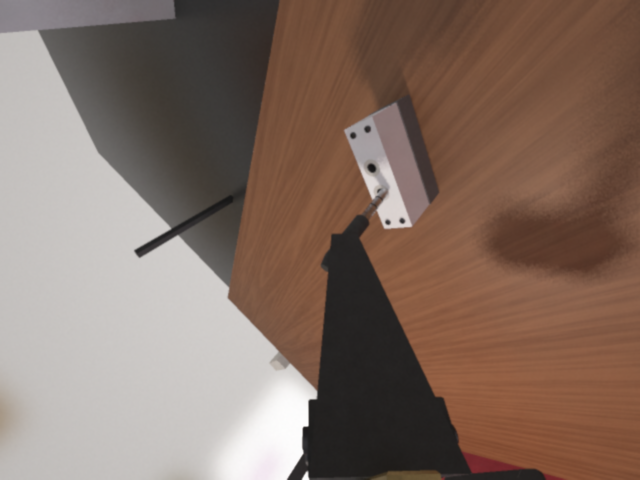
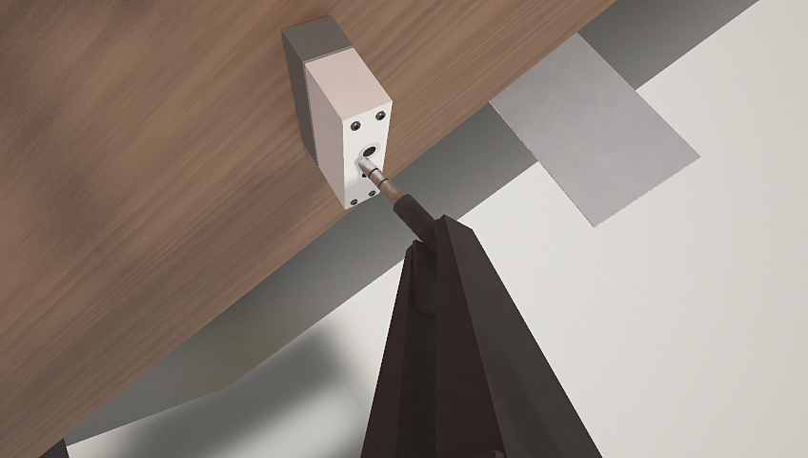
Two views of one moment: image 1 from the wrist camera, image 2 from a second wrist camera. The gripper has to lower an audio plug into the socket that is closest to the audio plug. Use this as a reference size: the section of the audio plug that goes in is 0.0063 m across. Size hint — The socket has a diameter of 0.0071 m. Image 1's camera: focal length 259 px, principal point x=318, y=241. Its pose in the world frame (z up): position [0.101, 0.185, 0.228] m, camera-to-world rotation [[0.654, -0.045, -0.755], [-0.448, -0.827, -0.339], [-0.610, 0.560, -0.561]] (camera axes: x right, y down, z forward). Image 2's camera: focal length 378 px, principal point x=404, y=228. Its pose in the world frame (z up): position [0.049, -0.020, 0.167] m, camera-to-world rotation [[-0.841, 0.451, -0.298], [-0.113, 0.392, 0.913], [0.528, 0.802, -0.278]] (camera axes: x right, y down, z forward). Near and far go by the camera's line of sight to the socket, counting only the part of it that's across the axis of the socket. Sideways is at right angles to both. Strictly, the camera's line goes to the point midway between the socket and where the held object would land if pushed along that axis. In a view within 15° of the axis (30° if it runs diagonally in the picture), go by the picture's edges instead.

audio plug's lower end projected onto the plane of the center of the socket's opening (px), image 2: x=359, y=157
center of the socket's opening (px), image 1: x=381, y=192
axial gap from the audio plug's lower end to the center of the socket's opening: 3 mm
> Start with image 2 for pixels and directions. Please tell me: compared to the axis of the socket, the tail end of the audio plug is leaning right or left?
right
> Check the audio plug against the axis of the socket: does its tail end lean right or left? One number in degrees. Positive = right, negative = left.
9
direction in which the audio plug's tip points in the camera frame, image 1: [0.59, -0.69, 0.41]
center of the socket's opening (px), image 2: x=369, y=151
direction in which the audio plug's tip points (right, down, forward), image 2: [-0.62, -0.67, 0.40]
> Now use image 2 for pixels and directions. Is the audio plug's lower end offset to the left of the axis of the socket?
yes
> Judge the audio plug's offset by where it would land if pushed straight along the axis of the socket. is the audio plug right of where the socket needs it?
no
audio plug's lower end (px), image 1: x=385, y=191
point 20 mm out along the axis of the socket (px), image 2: x=391, y=184
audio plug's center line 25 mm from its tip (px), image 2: x=395, y=195
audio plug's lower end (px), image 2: x=362, y=161
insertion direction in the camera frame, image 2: [-0.53, -0.80, 0.28]
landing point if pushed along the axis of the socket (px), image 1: x=387, y=189
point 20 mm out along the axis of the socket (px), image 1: x=367, y=206
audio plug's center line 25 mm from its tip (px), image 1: x=366, y=215
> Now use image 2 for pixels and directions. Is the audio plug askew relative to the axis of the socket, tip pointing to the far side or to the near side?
far side
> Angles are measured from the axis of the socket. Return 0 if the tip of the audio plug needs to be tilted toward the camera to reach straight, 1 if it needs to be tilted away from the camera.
0
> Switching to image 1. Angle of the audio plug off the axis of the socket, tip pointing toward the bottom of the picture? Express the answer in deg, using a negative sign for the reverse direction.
-6
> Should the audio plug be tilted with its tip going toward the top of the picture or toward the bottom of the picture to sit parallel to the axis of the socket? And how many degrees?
down, 6°
